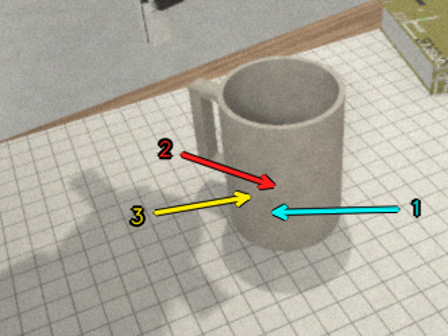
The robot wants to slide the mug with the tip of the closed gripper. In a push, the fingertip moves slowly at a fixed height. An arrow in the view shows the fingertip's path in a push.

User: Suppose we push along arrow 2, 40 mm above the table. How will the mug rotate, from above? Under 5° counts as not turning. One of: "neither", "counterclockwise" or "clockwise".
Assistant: counterclockwise

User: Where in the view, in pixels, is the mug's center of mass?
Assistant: [274, 158]

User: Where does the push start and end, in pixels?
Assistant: From [183, 154] to [272, 185]
